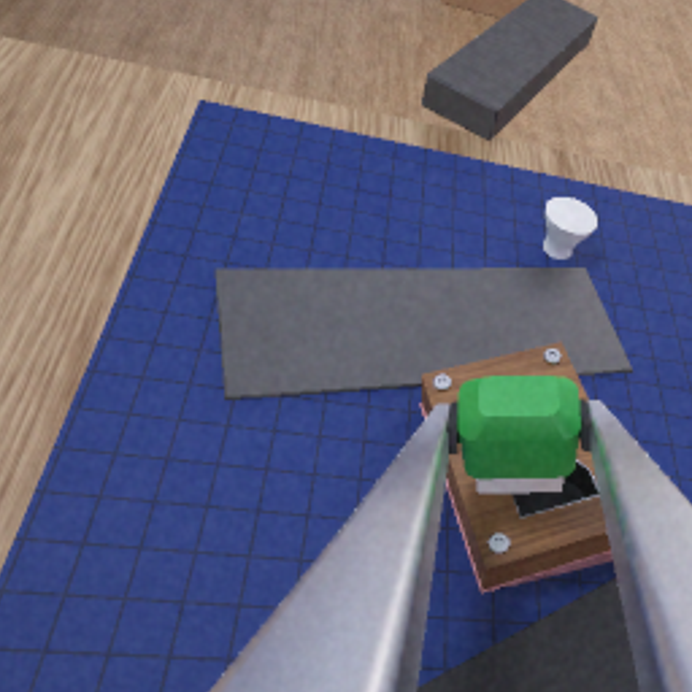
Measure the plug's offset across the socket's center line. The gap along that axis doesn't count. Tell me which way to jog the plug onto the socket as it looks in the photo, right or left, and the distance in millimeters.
Right, 10 millimeters
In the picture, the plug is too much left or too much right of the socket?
Too much left
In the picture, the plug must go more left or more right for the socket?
More right
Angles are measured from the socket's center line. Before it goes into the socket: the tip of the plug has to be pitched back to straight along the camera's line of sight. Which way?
Toward the lens
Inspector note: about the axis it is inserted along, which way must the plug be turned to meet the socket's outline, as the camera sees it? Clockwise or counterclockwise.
counterclockwise
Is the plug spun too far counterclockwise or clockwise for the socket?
Clockwise
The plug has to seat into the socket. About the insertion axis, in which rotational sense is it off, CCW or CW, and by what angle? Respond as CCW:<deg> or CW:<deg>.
CW:18
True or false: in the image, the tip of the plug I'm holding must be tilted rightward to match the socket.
False
